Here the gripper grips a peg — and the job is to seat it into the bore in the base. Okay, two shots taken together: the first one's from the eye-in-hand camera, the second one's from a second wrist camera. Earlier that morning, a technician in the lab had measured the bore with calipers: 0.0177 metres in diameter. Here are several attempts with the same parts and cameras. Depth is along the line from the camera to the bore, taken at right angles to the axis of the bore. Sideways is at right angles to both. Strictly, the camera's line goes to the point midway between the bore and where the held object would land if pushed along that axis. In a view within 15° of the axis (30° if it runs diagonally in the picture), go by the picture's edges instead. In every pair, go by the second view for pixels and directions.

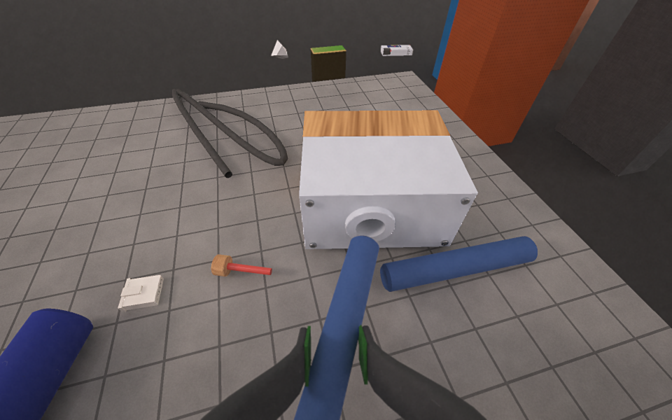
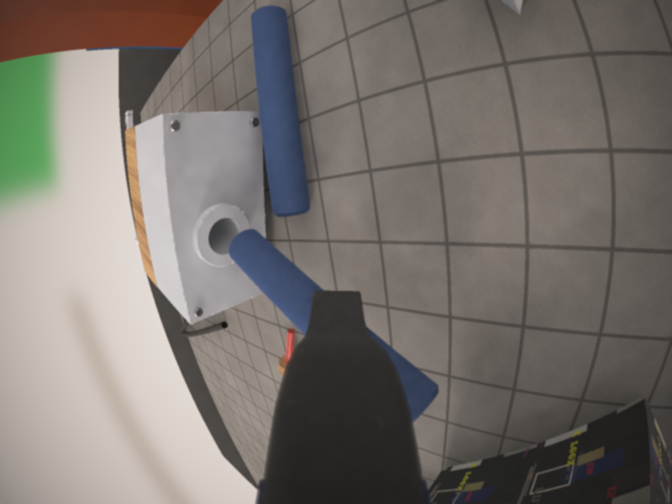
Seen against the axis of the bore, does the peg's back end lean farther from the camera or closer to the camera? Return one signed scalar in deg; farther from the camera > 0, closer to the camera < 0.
10
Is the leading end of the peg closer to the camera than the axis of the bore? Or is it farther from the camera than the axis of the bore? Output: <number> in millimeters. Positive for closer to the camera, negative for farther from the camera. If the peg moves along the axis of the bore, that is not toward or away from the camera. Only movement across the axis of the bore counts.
-6.6

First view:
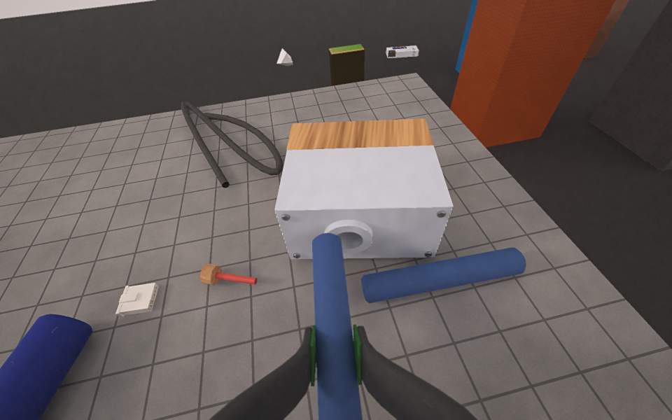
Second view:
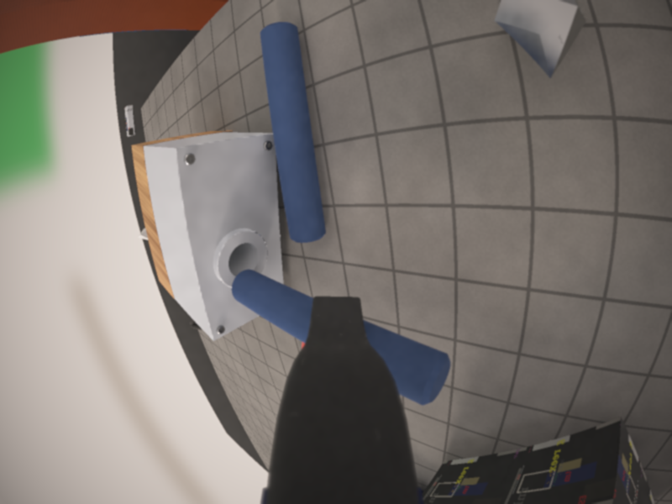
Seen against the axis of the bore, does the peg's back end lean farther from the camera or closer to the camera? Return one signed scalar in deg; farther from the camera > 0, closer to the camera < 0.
-5
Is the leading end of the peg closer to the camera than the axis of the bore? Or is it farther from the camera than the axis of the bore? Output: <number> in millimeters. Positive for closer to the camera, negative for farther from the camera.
-8.4
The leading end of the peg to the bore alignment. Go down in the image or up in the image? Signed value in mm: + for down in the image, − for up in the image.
-10.2
